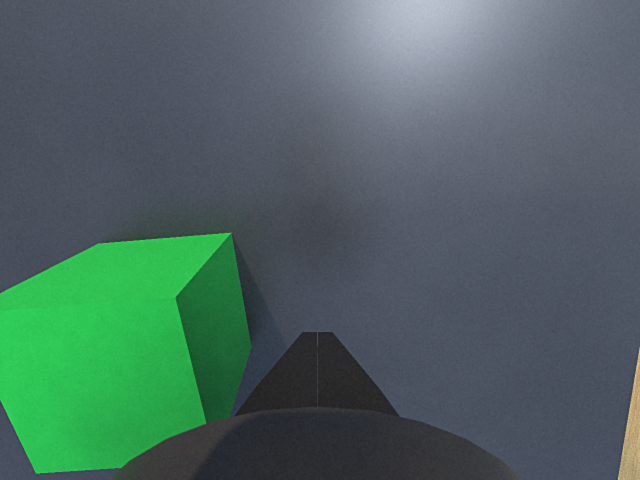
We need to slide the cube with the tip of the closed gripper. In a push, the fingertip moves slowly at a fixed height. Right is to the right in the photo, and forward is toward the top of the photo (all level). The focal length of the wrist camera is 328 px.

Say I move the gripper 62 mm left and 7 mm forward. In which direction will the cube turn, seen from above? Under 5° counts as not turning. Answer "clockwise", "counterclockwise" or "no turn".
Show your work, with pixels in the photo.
The push goes from (317, 346) to (129, 328).
In the photo, it goes mostly left.
The center of mass is at (147, 335). Projected to the push's height, it's at (127, 360).
The push's line passes above the center of mass.
Pushing left, above the center of mass, turns it counterclockwise.
Answer: counterclockwise

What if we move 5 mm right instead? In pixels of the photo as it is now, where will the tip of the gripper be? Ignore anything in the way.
(333, 346)

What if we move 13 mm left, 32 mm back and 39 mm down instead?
(289, 352)

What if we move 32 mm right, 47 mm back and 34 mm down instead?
(384, 385)

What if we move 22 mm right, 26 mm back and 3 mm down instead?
(377, 400)
